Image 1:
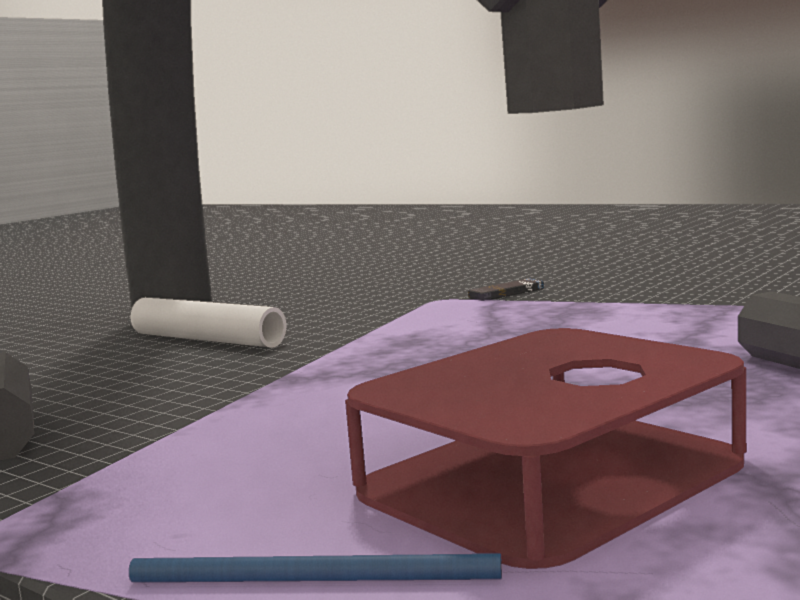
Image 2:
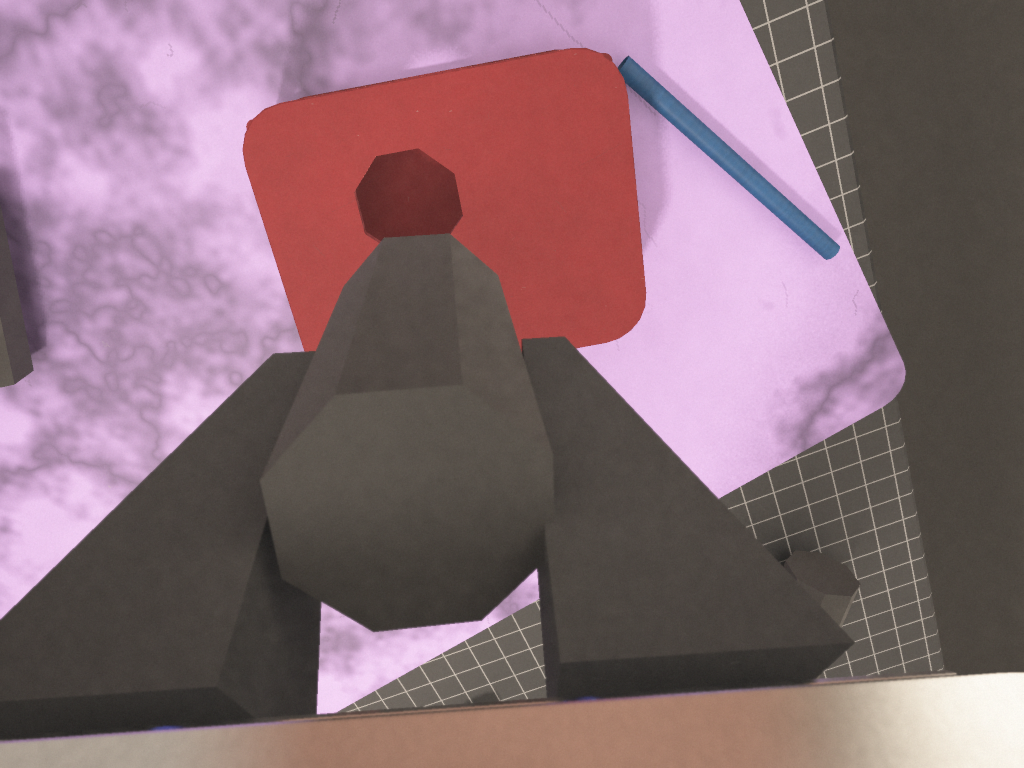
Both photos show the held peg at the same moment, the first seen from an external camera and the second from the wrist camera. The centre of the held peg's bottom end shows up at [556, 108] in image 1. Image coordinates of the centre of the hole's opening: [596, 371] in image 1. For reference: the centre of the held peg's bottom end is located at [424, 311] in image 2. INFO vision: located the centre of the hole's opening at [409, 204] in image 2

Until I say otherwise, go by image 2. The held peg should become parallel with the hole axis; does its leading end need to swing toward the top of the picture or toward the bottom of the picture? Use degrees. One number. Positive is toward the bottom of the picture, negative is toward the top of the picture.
-1
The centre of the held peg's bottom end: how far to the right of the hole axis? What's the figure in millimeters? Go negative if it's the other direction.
8.8
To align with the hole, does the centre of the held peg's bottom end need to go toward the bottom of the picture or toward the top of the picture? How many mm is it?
Up, 4.6 mm
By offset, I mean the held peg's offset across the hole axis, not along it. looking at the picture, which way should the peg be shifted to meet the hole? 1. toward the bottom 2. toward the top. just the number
2
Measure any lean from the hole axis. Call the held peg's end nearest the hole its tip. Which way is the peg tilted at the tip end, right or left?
Left
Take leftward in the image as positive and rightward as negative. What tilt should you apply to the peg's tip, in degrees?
-2°
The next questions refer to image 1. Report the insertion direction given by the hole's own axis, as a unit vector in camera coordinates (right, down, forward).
[0.08, 0.98, 0.20]
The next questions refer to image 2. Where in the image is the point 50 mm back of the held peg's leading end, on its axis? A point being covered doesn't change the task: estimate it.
[419, 424]
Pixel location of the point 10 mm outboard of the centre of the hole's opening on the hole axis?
[406, 210]
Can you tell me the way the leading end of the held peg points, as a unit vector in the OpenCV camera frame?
[-0.10, -0.40, 0.91]
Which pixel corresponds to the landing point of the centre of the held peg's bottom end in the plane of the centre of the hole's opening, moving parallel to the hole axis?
[438, 218]
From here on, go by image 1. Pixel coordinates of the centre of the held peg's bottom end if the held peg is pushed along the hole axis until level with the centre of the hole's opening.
[567, 374]
